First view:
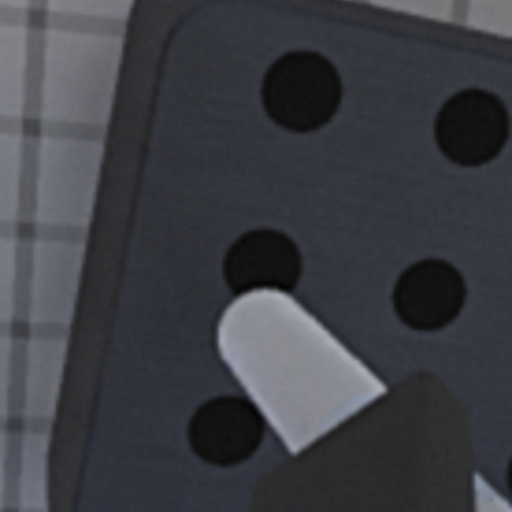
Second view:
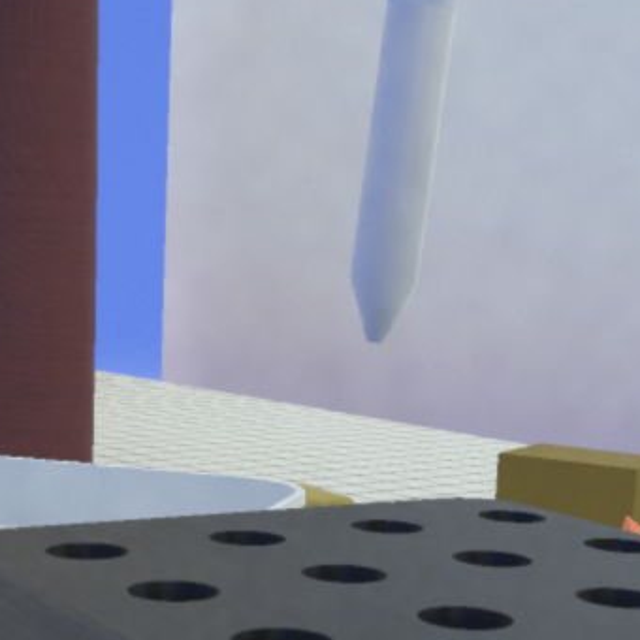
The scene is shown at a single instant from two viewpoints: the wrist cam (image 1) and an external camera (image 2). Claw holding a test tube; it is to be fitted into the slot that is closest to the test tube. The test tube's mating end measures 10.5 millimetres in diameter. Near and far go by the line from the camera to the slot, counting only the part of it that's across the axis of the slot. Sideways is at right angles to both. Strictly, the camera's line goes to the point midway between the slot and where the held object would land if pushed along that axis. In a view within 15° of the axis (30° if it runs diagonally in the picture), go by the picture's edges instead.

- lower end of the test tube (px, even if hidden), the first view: (246, 315)
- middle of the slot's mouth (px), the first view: (262, 267)
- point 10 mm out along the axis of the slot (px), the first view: (275, 288)
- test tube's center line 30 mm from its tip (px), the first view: (308, 386)
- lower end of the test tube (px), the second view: (374, 342)
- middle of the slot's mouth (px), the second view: (387, 526)
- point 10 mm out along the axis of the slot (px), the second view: (390, 462)
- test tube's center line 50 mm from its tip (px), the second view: (420, 11)
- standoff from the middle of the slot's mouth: 28 mm
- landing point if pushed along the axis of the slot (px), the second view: (365, 518)
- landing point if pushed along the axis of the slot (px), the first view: (215, 253)
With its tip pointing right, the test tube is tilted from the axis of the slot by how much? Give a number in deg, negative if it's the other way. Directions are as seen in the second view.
-5
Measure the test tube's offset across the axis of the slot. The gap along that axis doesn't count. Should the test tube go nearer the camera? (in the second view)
Yes
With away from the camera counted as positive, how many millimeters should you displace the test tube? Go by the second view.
-6 mm
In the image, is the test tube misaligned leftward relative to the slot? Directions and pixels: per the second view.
Yes
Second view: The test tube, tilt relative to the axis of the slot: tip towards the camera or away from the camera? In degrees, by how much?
towards, 1 deg
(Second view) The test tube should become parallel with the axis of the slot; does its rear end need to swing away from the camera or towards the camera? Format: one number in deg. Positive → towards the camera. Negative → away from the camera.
1
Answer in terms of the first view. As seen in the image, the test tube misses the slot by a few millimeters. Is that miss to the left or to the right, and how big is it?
To the left, 5 mm
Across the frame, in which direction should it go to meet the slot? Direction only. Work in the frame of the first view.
right
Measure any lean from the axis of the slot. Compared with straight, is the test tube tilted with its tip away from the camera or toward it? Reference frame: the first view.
It's tilted with its tip away from the camera.
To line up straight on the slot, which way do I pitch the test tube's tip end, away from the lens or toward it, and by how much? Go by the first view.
Toward the lens, 2°
